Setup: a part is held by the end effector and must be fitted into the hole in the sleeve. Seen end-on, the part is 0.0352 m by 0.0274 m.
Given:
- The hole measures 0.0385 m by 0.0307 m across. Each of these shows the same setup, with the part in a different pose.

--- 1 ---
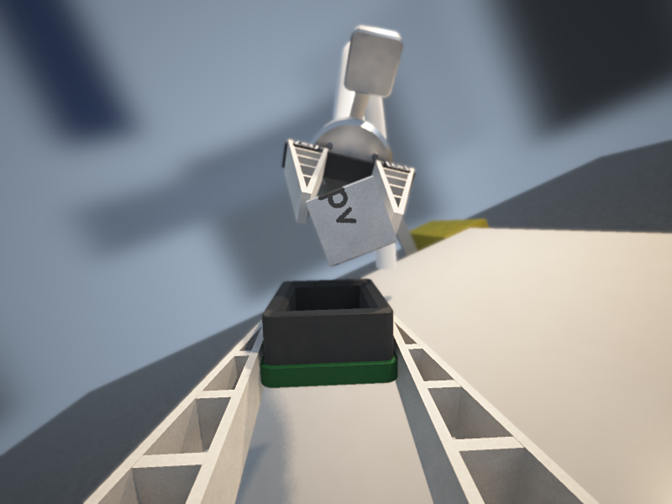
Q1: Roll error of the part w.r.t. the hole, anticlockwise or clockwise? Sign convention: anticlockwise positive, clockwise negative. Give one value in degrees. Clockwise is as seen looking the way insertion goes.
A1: 0

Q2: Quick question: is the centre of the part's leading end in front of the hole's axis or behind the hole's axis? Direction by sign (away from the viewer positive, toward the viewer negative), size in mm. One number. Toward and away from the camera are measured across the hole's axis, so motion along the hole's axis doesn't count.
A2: 11

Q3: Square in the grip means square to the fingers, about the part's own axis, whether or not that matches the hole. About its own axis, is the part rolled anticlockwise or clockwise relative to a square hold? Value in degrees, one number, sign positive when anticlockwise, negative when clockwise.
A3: -2

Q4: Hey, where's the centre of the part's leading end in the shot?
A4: (359, 251)

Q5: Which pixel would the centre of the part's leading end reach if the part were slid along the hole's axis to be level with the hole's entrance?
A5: (360, 286)

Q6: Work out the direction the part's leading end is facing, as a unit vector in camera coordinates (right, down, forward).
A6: [0.36, 0.93, 0.08]

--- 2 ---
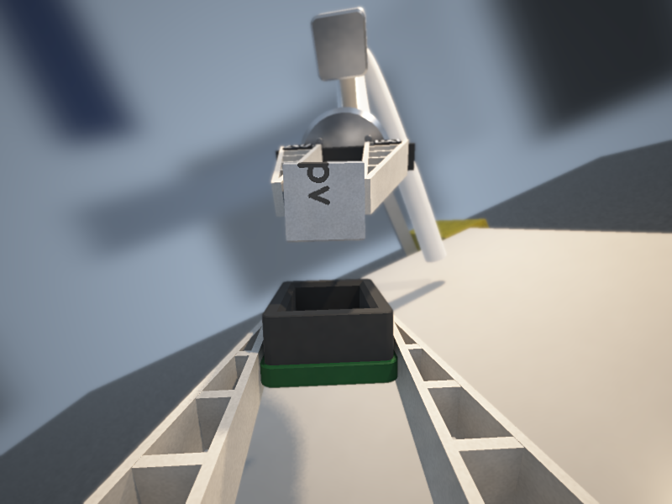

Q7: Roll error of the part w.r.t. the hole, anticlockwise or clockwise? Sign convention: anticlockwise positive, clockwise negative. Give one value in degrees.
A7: 0

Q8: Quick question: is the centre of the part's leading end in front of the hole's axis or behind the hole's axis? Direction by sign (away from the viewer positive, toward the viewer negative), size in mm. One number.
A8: 1

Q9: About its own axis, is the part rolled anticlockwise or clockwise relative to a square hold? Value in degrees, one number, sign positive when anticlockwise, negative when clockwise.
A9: 9

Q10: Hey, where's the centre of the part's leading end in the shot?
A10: (325, 237)

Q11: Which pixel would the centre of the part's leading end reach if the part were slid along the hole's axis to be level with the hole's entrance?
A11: (327, 292)

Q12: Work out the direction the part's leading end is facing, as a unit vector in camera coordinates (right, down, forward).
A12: [0.02, 0.99, 0.12]

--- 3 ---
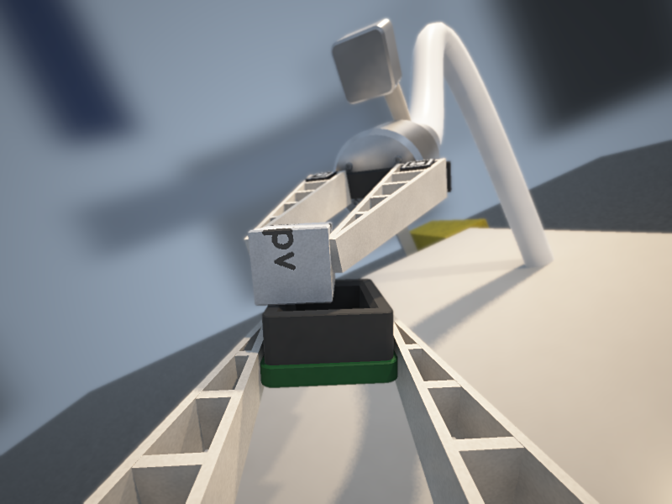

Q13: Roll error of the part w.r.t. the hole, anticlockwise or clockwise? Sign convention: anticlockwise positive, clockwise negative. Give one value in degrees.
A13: -4

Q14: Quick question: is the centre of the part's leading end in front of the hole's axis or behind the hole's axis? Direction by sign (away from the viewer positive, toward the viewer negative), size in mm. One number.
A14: 1

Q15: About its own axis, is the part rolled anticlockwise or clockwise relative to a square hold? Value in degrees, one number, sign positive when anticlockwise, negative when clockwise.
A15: 26

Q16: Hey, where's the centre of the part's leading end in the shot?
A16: (300, 290)

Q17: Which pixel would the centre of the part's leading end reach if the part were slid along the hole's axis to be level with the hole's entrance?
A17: (301, 293)

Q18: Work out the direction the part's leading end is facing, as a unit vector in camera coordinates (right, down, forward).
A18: [0.06, 0.99, 0.15]
